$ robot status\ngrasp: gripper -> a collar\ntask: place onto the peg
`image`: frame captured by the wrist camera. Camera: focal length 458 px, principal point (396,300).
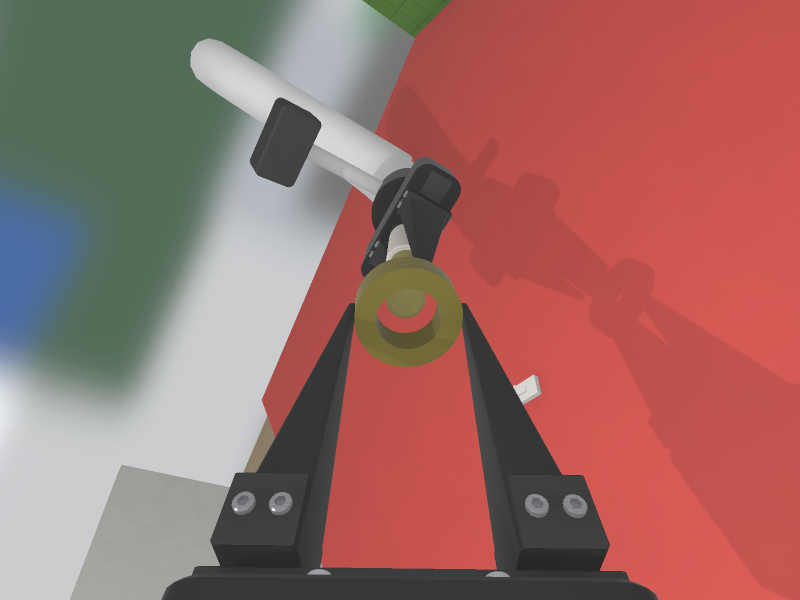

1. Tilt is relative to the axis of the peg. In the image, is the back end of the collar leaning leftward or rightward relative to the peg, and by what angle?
Rightward, 5°
